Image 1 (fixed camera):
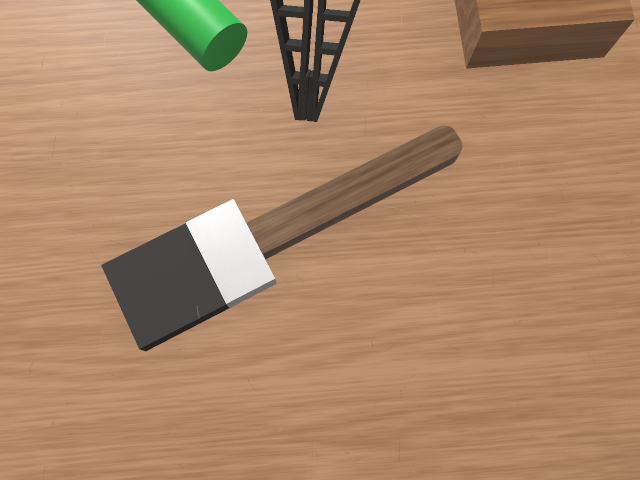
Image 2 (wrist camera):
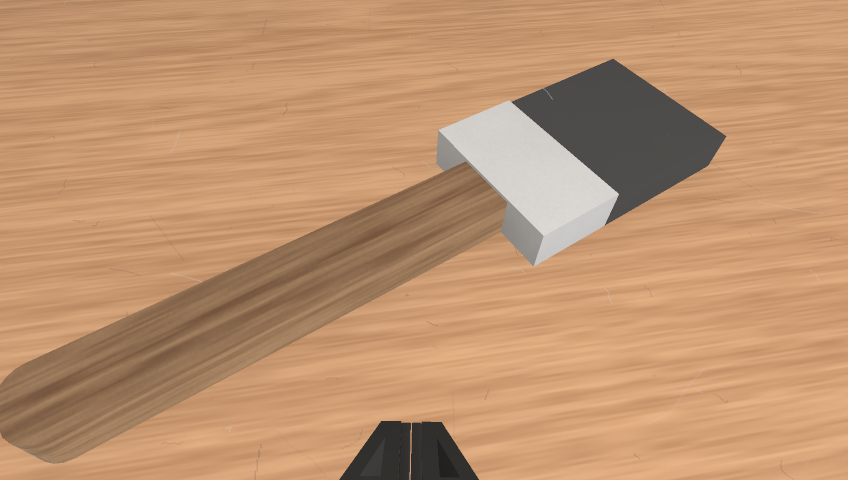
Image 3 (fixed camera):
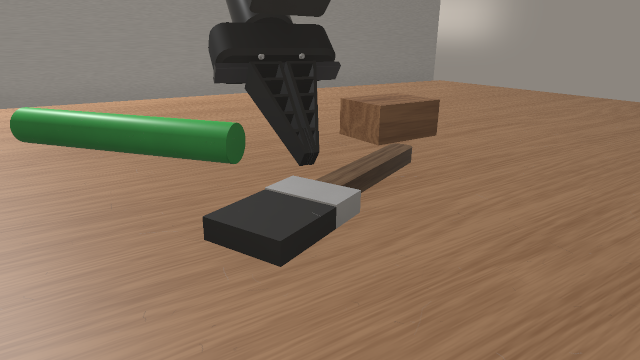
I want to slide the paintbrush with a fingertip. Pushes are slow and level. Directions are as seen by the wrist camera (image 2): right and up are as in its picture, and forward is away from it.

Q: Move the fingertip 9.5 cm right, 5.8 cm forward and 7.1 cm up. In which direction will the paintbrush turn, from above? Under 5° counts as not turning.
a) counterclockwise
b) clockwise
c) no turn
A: c
